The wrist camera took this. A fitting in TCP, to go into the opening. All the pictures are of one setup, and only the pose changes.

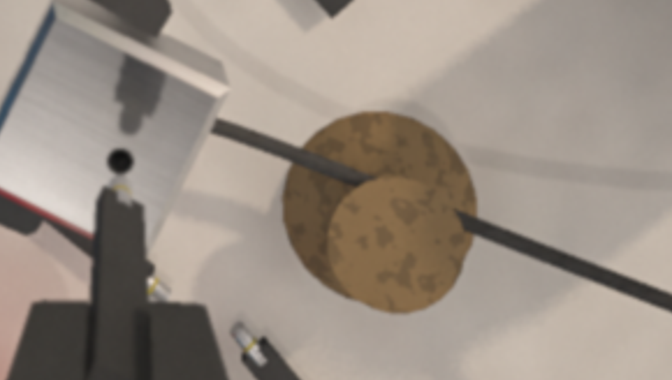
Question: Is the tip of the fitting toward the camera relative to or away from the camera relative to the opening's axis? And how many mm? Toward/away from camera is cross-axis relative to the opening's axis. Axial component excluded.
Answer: 0.0 mm

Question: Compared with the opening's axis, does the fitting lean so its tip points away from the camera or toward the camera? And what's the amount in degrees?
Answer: 0 degrees

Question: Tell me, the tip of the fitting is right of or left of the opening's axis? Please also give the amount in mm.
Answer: 0.0 mm
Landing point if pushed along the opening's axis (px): (120, 161)
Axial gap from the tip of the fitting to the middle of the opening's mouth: 9.3 mm

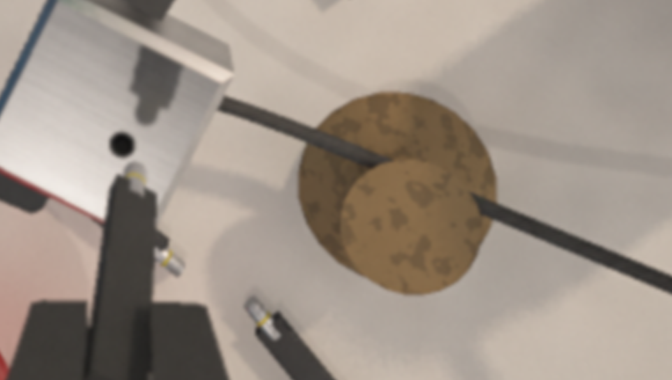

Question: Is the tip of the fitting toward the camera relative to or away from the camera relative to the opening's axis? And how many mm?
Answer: Away, 0.3 mm

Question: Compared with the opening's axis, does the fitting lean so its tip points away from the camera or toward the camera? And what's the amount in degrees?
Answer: Toward, 1 degree

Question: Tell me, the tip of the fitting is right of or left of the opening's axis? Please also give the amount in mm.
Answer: Right, 2.5 mm
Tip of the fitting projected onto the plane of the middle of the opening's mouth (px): (136, 148)
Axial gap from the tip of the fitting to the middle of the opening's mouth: 8.4 mm

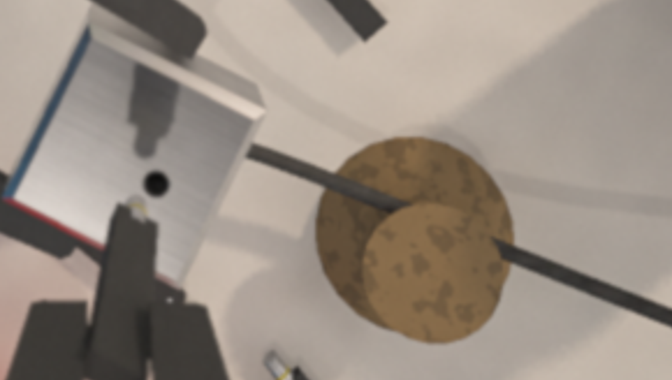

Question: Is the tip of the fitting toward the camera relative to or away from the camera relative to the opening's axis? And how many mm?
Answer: Toward, 0.1 mm

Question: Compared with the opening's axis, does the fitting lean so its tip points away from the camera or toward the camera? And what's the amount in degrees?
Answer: Away, 4 degrees

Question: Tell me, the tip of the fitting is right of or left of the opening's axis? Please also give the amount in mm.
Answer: Left, 3.3 mm
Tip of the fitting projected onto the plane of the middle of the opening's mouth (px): (136, 183)
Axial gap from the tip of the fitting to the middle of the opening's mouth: 8.8 mm

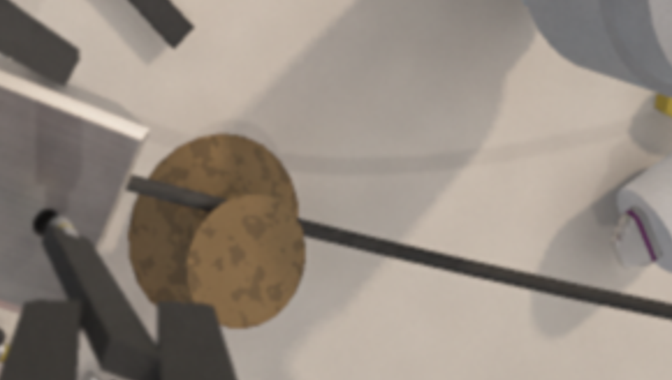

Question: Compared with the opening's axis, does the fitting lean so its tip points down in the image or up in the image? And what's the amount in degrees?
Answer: Down, 8 degrees

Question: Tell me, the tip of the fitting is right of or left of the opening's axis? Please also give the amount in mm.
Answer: Right, 1.3 mm
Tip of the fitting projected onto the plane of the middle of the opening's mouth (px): (53, 221)
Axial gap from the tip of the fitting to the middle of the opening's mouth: 2.9 mm

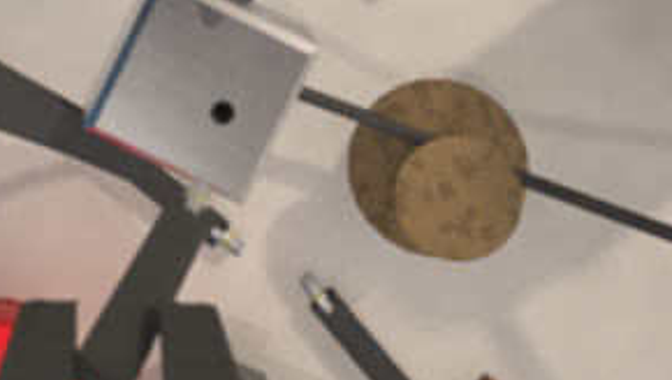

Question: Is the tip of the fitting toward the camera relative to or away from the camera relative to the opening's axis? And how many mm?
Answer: Away, 0.5 mm

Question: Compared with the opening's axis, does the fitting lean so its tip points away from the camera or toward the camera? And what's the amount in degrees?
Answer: Away, 4 degrees

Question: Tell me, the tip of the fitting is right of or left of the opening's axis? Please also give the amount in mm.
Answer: Left, 6.7 mm
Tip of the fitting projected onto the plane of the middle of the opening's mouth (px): (187, 123)
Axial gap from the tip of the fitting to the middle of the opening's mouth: 28.6 mm

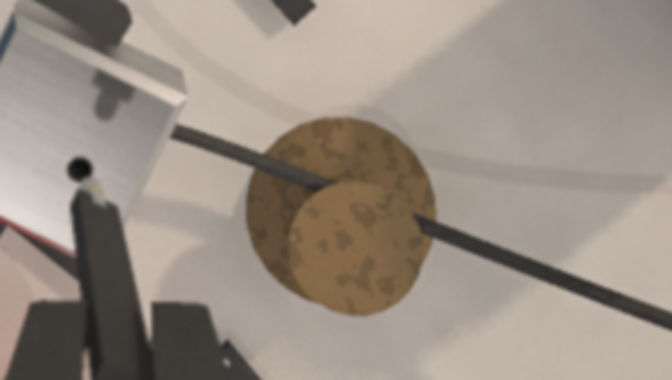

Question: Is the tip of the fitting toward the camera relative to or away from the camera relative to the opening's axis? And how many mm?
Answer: Toward, 2.2 mm

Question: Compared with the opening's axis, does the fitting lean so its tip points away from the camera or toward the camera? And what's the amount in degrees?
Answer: Away, 1 degree

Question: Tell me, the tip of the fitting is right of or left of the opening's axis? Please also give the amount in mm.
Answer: Right, 1.9 mm
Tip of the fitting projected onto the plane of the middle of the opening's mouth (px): (91, 157)
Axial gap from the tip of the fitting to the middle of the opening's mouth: 11.9 mm

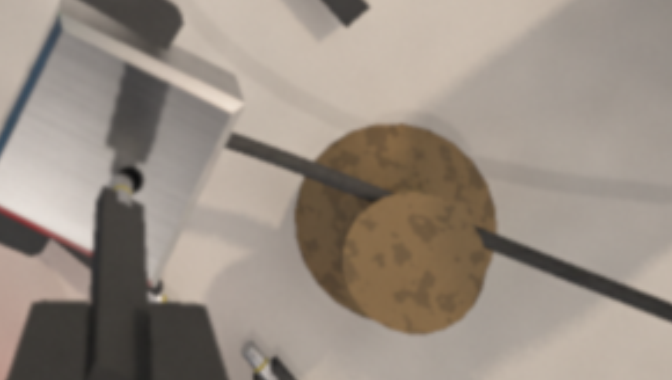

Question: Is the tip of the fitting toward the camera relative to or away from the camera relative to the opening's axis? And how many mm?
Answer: 0.0 mm

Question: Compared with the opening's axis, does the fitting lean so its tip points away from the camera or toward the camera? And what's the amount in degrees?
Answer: 0 degrees

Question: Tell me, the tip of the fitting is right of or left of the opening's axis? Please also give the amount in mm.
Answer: Left, 1.6 mm
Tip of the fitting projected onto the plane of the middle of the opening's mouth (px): (120, 180)
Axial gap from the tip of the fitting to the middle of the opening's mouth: 2.2 mm

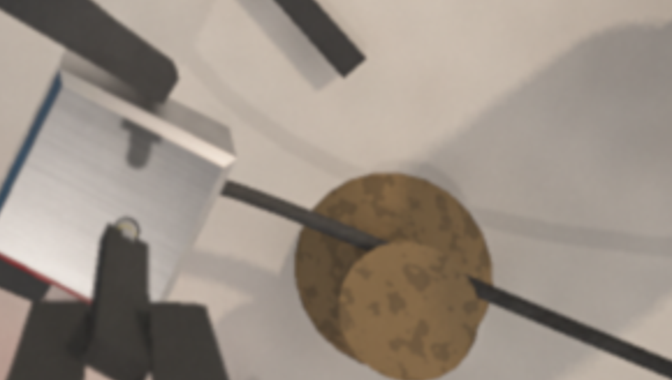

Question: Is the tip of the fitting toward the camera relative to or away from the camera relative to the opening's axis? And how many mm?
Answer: Toward, 4.8 mm

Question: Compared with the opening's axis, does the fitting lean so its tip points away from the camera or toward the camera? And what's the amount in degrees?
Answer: Away, 10 degrees
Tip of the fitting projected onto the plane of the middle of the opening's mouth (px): (126, 201)
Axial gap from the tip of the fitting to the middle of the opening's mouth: 10.5 mm
